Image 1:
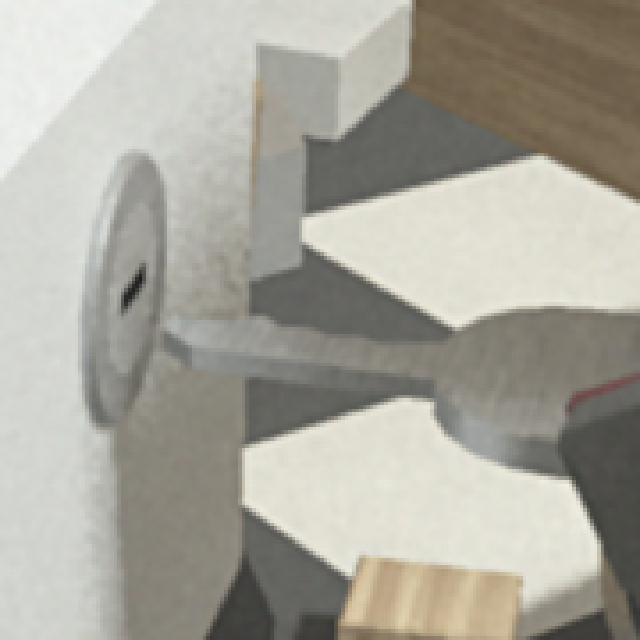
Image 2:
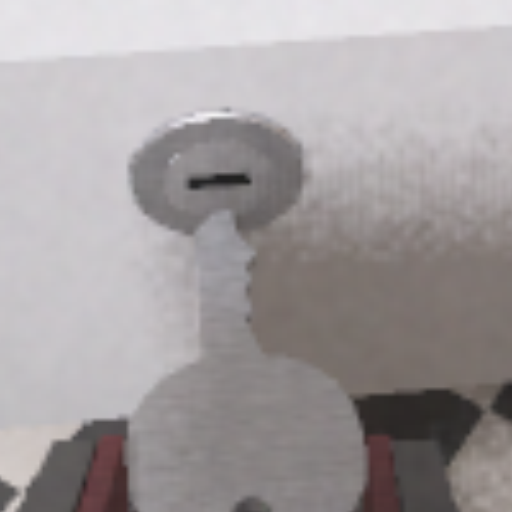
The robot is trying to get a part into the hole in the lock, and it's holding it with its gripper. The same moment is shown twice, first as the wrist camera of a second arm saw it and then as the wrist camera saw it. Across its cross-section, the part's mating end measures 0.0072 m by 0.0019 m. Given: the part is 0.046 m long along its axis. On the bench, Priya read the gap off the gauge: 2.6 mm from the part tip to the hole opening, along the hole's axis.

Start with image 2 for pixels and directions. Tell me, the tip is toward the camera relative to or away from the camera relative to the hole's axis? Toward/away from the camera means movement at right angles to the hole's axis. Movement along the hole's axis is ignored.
Away

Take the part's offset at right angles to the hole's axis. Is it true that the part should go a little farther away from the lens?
No

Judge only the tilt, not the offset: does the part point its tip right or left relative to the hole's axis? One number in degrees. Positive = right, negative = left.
0

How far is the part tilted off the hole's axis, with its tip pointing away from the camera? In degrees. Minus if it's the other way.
0
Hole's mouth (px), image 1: [132, 289]
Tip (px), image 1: [166, 333]
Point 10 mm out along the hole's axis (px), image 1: [259, 306]
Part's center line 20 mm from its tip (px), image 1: [419, 367]
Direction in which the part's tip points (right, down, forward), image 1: [-0.98, -0.15, 0.12]
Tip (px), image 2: [222, 216]
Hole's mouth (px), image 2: [218, 180]
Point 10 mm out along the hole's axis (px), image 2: [224, 244]
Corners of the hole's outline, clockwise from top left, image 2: [186, 177], [249, 172], [249, 184], [187, 189]
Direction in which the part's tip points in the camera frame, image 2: [-0.11, -0.76, 0.64]
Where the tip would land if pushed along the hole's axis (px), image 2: [220, 200]
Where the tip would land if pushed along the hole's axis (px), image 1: [133, 328]

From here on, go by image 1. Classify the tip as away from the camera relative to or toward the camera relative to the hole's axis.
Away

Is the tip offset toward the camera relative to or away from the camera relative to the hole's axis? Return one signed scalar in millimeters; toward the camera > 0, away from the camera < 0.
-1.6
